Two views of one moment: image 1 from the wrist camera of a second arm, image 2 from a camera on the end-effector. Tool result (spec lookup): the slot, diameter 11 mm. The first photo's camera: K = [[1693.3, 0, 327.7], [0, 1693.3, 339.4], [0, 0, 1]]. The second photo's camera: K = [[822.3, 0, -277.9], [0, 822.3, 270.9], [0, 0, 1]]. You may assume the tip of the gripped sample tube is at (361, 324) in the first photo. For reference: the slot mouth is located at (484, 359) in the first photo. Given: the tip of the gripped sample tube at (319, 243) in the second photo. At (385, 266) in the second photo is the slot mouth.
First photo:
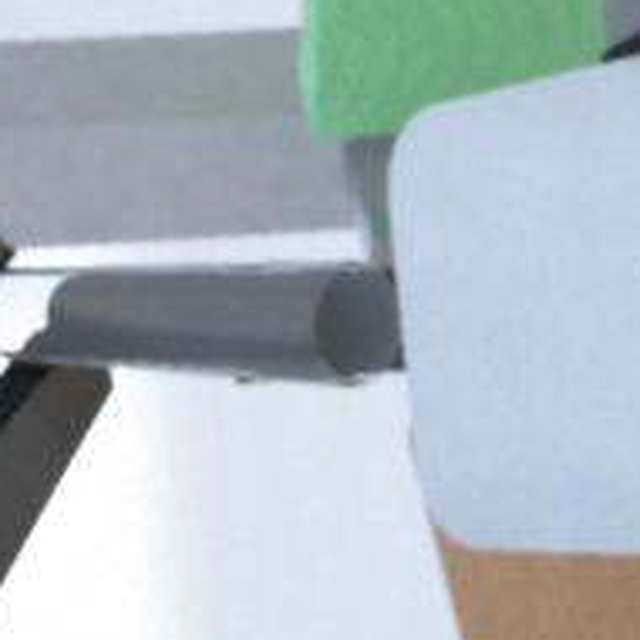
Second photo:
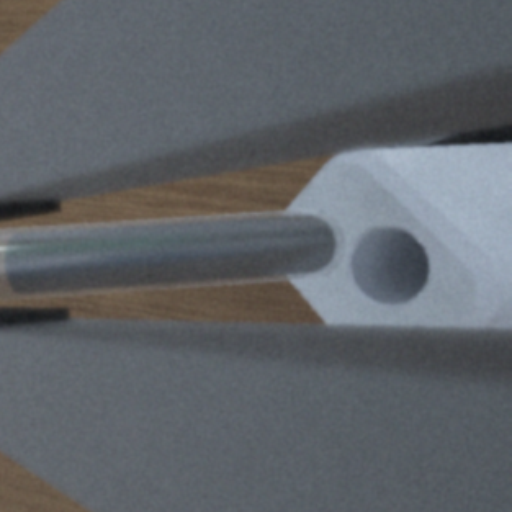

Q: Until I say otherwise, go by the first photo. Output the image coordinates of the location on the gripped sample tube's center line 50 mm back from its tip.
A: (52, 314)
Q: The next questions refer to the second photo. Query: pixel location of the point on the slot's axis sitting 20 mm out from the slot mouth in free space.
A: (267, 276)
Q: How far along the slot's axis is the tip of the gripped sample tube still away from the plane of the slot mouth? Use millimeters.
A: 10 mm
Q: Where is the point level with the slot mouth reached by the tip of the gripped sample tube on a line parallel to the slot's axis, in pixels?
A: (378, 238)
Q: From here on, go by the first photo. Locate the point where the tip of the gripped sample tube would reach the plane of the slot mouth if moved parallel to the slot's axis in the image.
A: (459, 313)
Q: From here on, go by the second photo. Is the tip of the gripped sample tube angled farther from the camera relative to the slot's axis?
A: no
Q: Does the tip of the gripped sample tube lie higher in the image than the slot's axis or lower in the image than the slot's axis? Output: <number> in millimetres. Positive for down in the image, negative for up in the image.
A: -4
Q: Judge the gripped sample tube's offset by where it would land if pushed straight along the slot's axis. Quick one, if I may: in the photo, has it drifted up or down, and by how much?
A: Up, 4 mm
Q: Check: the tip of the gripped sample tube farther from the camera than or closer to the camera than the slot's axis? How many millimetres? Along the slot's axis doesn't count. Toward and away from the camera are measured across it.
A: farther, 1 mm
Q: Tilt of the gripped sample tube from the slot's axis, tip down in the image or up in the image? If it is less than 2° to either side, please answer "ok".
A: ok
